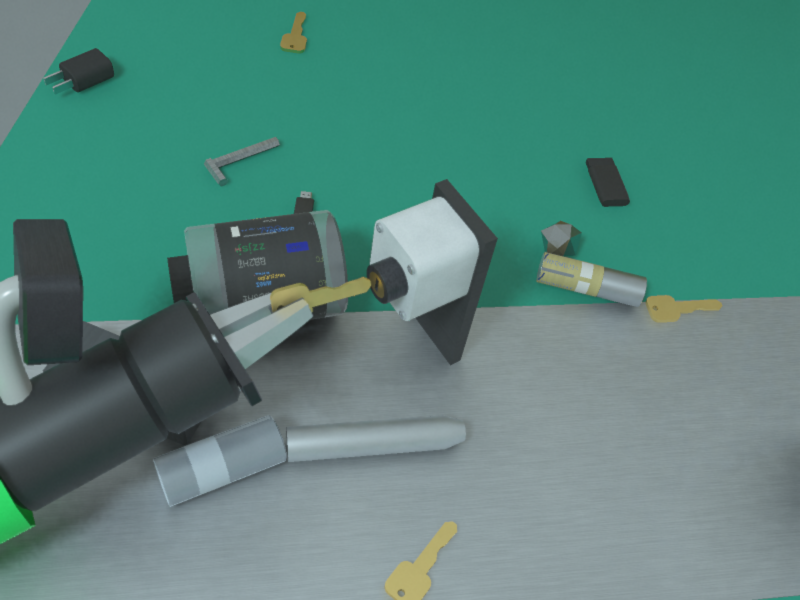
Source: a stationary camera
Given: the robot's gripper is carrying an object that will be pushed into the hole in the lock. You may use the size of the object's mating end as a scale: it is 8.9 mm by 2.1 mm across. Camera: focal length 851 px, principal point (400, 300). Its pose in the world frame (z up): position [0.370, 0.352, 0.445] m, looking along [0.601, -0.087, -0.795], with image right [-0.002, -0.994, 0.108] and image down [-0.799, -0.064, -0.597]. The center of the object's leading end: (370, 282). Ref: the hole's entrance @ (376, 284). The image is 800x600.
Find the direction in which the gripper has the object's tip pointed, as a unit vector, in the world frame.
[0.36, -0.93, 0.06]

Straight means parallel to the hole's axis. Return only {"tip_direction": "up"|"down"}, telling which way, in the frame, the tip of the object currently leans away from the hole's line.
{"tip_direction": "down"}

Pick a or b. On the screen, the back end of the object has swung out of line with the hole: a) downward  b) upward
b

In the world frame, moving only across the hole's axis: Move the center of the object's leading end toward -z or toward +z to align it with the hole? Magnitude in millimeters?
0.5 mm +z

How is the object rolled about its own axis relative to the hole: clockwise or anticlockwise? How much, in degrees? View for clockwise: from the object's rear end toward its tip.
Hard to tell from this view: probably between 15° anticlockwise and 44° anticlockwise. A closer look or another angle would help.

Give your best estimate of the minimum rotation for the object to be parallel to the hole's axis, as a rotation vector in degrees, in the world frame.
[3, 2, 11]

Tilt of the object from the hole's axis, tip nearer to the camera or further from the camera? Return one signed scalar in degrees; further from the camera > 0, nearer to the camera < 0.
-9

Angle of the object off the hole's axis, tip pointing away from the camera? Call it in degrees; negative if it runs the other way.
-9

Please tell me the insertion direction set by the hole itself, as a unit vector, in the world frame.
[0.53, -0.85, 0.00]

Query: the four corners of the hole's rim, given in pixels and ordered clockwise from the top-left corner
(376, 277), (379, 281), (377, 292), (374, 288)

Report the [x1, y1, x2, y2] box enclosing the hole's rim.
[374, 277, 379, 292]

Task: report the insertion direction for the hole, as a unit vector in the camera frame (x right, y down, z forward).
[0.84, -0.37, 0.39]

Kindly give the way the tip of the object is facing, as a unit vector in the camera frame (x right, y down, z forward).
[0.93, -0.26, 0.25]

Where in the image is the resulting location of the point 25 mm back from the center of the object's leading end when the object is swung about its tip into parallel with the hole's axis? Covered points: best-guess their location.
(328, 299)

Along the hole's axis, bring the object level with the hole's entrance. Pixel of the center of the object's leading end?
(373, 281)
